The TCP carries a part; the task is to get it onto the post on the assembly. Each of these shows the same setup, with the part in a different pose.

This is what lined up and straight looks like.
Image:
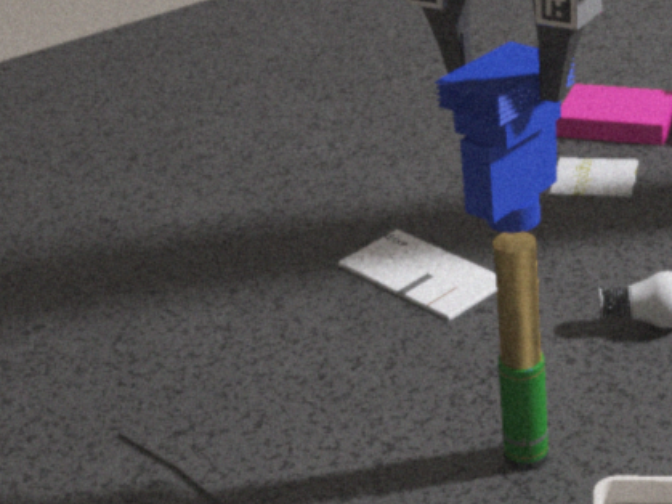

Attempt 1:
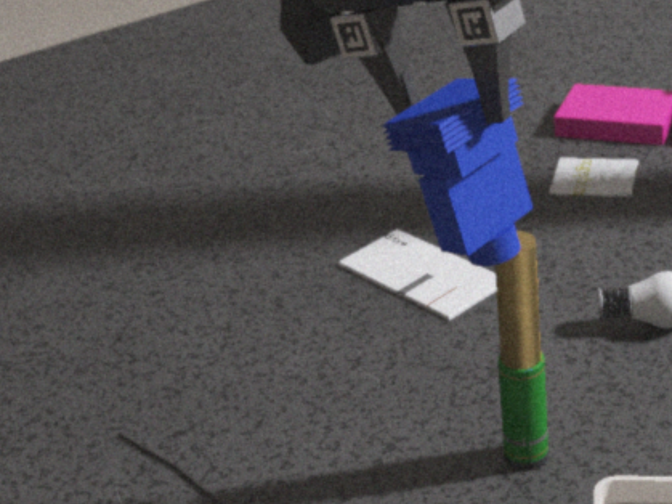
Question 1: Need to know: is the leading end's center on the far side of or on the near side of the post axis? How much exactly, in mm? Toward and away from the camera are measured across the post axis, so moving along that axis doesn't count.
near side, 14 mm
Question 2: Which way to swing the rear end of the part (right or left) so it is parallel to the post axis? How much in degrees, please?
right, 12 deg
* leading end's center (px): (494, 254)

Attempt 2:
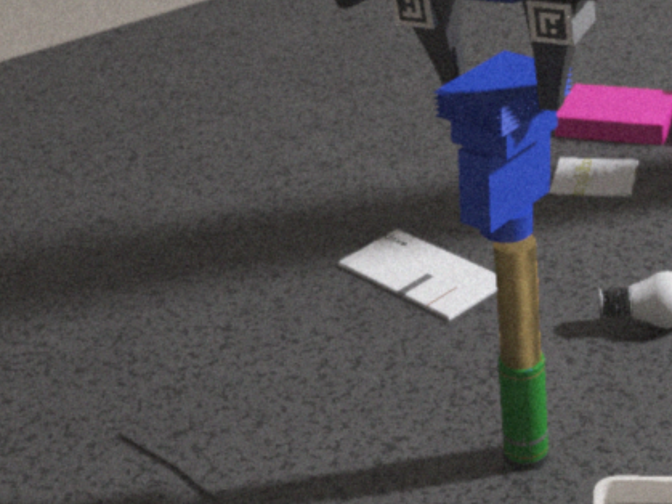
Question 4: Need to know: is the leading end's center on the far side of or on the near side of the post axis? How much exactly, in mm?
near side, 4 mm
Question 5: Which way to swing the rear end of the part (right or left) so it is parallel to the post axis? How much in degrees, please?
left, 2 deg
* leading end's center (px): (506, 229)

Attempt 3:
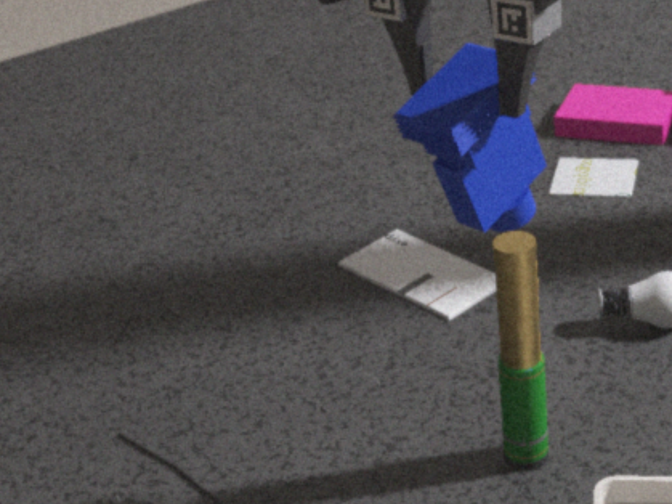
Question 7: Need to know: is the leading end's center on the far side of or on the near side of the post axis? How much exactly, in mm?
near side, 2 mm
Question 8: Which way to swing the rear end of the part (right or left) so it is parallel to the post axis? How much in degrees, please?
right, 14 deg
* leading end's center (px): (510, 213)

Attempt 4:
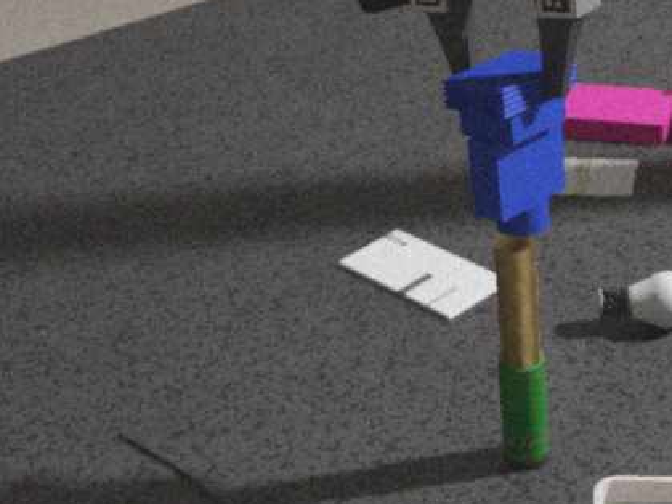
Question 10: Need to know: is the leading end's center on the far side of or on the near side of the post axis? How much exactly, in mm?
far side, 2 mm
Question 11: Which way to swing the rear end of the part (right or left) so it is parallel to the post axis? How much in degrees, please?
right, 2 deg
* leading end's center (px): (522, 226)

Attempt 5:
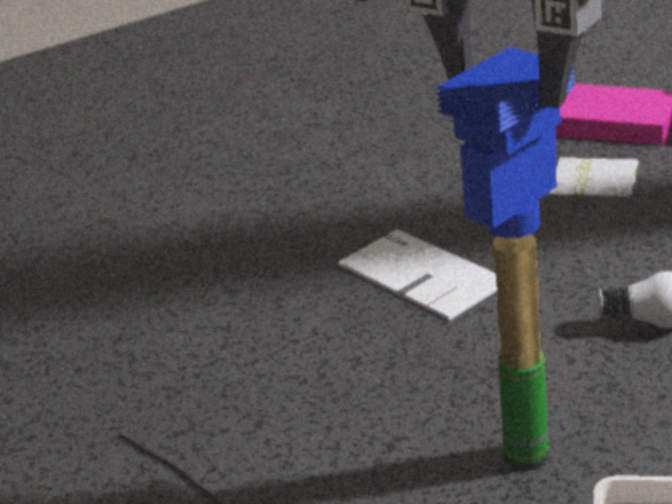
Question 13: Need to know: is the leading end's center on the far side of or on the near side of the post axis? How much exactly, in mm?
0 mm
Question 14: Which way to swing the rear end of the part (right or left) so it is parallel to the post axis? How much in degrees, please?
0 deg
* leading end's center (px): (512, 225)

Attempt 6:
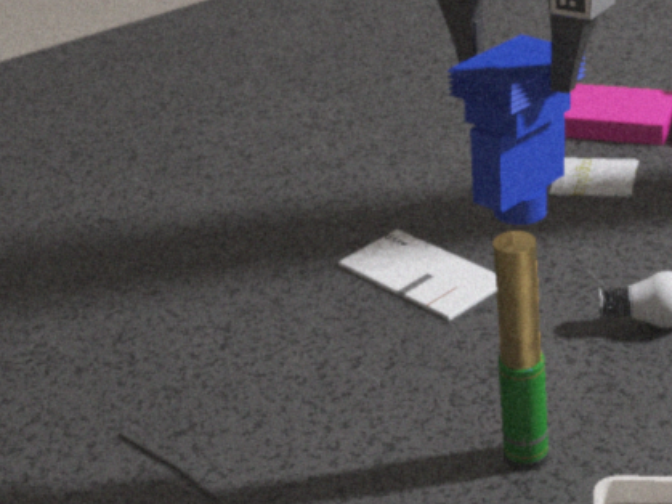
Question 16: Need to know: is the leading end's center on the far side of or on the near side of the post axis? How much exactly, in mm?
far side, 5 mm
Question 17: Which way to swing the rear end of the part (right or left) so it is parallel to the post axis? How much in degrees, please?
left, 2 deg
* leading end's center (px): (519, 212)

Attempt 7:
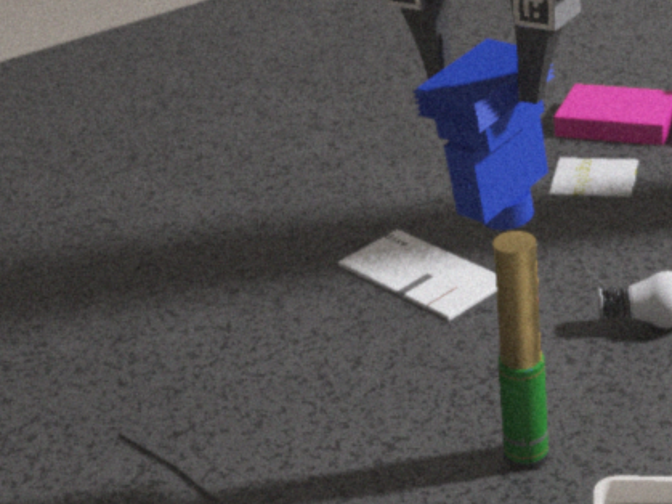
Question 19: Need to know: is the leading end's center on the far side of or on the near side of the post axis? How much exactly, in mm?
far side, 2 mm
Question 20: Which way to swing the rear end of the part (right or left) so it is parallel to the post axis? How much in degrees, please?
right, 6 deg
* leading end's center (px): (507, 215)
